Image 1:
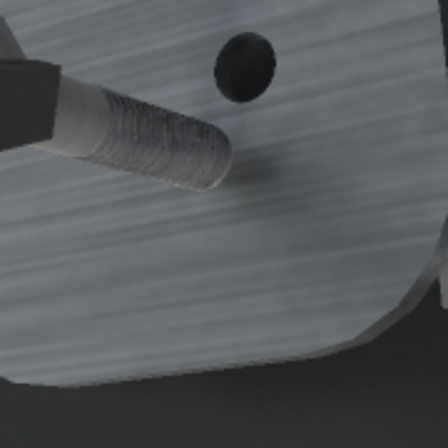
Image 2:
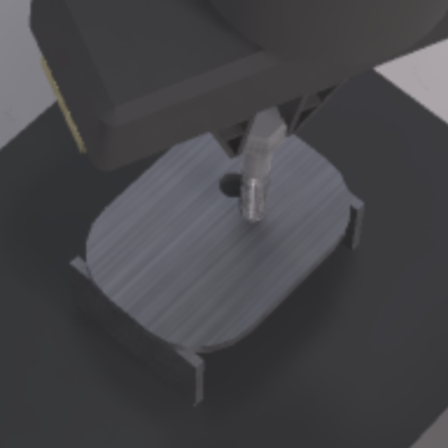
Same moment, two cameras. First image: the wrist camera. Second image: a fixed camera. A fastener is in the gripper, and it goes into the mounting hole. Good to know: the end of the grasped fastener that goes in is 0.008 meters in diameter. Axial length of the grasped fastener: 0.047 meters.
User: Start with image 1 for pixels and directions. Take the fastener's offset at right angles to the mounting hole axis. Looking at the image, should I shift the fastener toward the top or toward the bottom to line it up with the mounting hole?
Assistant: Shift it toward the top of the image.

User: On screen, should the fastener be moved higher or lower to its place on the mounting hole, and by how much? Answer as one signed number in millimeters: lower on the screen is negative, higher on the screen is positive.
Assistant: +11 mm
